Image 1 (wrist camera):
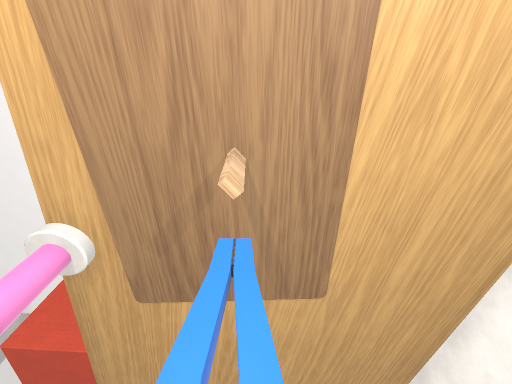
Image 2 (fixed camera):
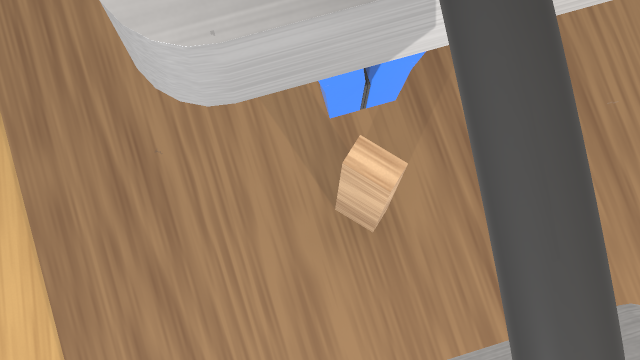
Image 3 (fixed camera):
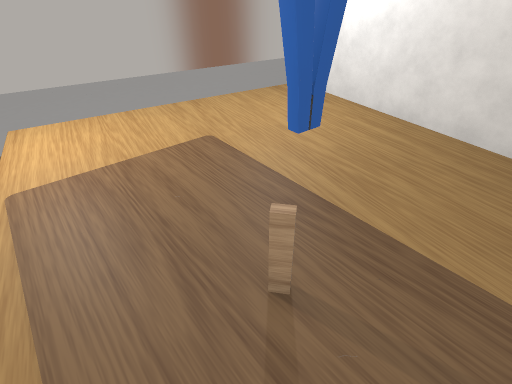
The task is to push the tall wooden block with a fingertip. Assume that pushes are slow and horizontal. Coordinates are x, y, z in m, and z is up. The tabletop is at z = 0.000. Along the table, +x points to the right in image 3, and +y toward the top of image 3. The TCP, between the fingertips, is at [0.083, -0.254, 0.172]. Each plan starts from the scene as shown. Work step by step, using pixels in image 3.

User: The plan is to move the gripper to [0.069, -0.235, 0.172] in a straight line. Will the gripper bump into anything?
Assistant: Path of the gripper's tip: [304, 127] to [282, 118]
Height above the table: 0.172 m to 0.172 m
Nothing is in the way.
Answer: No

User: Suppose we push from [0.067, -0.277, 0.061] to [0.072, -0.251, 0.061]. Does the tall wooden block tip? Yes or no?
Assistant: Center of mass: [281, 252]
Path: [278, 264] to [281, 242]
The push is 0.061 m up, and the edge of the base is 0.007 m past the center of mass.
Tipping takes table friction over about 0.1, and most tables have more.
Answer: Yes
